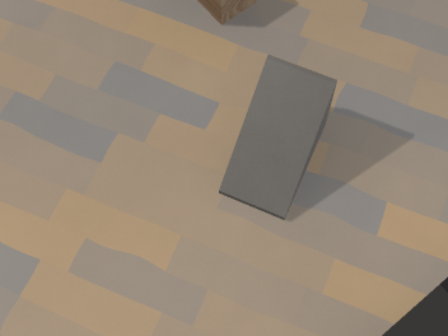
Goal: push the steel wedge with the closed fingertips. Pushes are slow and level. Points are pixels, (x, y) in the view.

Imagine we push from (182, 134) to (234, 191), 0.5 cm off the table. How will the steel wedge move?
It slides, and turns counterclockwise by about 30° (seen from above).
